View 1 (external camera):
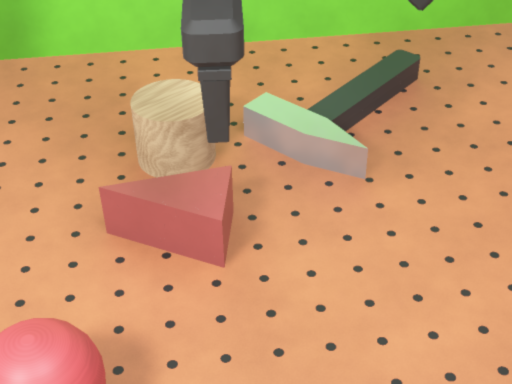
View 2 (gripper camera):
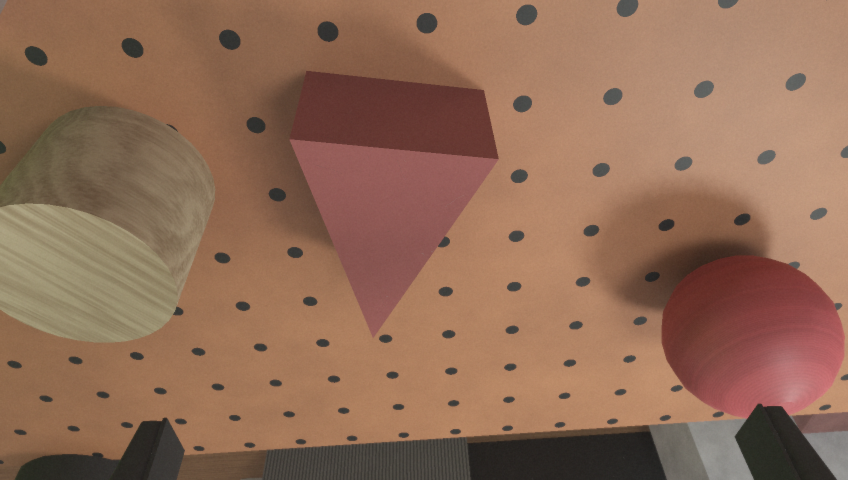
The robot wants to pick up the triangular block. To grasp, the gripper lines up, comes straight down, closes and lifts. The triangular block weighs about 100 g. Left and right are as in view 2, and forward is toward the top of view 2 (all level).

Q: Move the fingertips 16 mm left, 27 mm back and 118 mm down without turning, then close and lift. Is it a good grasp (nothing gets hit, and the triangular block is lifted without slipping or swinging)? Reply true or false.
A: true
